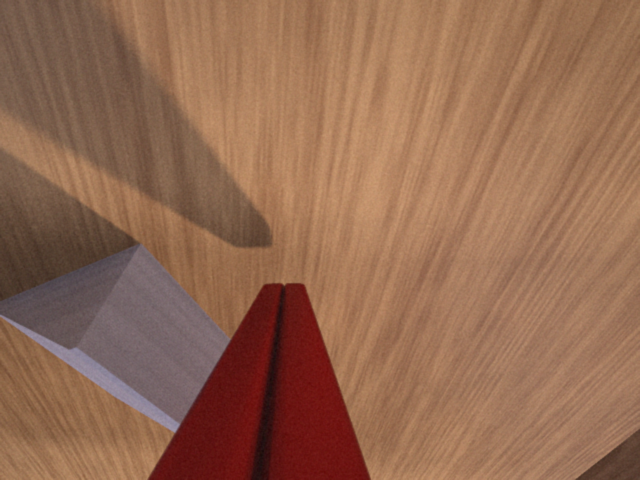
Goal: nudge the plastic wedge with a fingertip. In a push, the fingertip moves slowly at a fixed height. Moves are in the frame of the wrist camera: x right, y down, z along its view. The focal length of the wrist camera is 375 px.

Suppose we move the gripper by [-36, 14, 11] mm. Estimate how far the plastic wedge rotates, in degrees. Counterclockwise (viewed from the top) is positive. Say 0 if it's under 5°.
0
